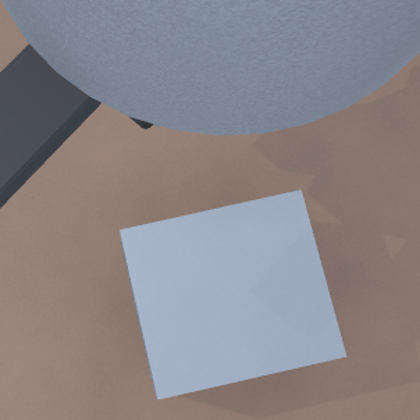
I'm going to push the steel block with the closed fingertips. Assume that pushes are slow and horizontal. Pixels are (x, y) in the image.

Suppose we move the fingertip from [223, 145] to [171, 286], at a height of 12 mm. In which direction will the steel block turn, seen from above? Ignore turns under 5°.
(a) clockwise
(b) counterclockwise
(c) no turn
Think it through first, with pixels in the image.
In the image, it goes mostly down.
The center of mass is at [221, 296].
The push's line passes left of the center of mass.
Pushing down, left of the center of mass, turns it counterclockwise.
Answer: b
